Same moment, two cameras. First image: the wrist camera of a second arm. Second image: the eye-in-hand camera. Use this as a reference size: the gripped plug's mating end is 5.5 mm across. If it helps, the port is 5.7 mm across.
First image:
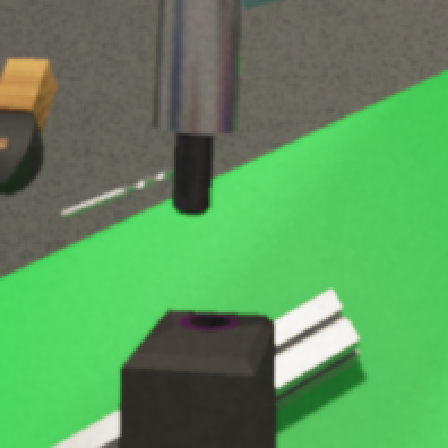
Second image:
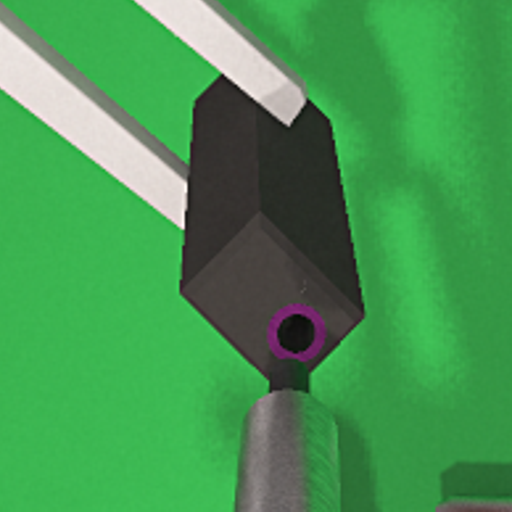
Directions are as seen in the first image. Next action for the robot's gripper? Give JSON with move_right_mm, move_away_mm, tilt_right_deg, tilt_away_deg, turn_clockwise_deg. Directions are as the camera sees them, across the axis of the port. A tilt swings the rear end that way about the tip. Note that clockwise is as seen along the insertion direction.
{"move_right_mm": 2.7, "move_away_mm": 4.1, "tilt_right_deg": -2, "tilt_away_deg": 3, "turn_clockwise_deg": 0}
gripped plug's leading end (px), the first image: (191, 212)
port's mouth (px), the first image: (209, 321)
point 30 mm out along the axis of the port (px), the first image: (211, 90)
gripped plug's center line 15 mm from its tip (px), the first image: (196, 97)
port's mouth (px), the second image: (296, 333)
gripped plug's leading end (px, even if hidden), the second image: (289, 373)
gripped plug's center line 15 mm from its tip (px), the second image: (288, 466)
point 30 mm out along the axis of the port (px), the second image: (310, 508)
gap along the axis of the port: 14.3 mm
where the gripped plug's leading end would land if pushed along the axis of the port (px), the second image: (284, 302)
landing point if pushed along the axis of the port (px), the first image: (189, 330)
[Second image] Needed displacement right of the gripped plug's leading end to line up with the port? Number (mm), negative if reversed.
+1.4
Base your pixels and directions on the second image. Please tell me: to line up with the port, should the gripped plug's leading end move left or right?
right
